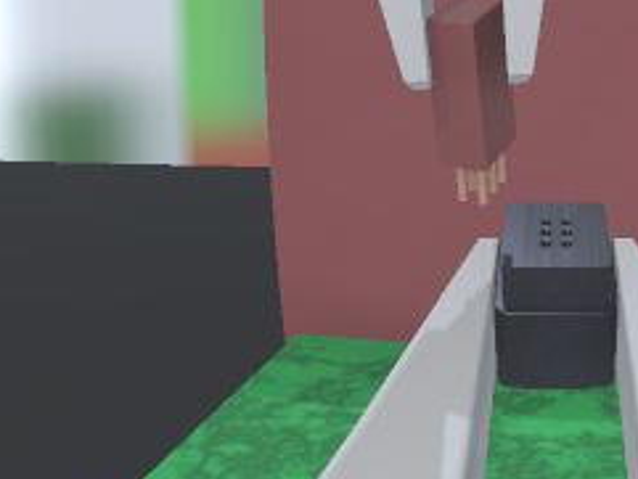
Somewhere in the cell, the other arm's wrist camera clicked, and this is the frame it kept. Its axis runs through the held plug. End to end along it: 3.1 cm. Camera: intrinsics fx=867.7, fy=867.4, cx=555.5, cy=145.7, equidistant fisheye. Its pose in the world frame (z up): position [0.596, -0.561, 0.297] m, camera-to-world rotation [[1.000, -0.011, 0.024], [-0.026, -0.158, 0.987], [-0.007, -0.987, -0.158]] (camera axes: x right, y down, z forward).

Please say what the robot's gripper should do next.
Tilt the held plug's tail end 3° right and 3° away from the camera, pivoting on its tip. Turn it 21° counterclockwise, as seen from its tail end. Move the held plug 12 mm right and 1 mm away from the camera. Then slide it straight in.
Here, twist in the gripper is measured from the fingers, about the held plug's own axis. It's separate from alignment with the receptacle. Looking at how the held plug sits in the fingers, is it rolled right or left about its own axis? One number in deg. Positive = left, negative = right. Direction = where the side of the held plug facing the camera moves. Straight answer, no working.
24
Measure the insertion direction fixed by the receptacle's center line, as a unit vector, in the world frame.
[0.00, 0.28, -0.96]
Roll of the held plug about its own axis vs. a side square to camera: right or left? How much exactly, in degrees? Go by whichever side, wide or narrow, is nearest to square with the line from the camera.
28° left
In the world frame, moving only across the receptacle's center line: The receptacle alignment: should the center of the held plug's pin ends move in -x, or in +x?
+x
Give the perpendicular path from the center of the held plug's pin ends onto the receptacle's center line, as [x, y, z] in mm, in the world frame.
[11.8, 0.9, 0.3]
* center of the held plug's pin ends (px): (482, 189)
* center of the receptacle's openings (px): (555, 232)
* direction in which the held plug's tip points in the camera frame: [0.05, 0.88, 0.47]
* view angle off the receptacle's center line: 59°
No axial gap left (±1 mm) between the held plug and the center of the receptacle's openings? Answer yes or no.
no
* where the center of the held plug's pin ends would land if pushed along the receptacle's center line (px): (485, 236)
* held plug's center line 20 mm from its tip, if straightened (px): (478, 72)
